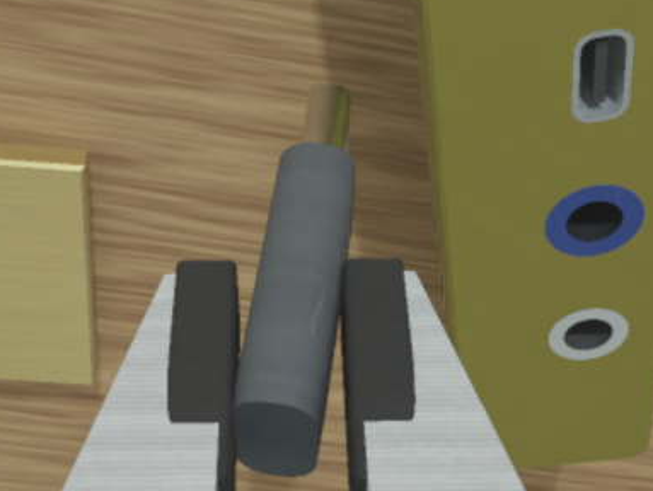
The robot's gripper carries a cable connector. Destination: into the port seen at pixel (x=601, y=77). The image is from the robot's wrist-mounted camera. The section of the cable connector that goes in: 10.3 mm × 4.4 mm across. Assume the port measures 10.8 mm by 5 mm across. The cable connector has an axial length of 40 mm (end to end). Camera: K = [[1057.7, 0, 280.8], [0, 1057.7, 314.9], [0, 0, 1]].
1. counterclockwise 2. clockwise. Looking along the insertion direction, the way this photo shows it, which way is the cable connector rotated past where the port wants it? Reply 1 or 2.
2

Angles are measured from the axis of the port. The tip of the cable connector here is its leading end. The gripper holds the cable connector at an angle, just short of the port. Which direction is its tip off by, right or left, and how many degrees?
Right, 10.5 degrees

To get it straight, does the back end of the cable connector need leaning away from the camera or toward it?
Toward the camera

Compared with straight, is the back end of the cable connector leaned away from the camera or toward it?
Away from the camera

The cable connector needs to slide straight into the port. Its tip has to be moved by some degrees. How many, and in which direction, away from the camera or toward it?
5.3 degrees, away from the camera.

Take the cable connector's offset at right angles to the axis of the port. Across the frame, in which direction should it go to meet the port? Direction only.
right

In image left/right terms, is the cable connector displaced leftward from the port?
Yes
